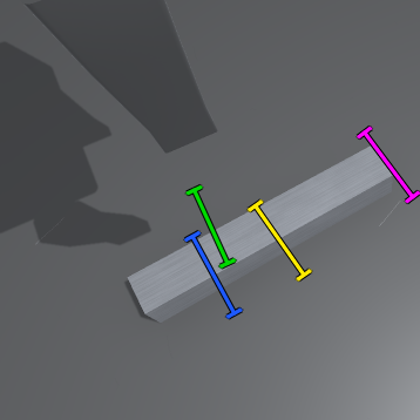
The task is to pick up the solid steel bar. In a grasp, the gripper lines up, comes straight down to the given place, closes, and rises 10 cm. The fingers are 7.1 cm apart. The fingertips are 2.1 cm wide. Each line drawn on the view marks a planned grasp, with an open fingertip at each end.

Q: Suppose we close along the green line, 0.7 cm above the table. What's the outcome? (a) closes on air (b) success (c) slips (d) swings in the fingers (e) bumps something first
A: e
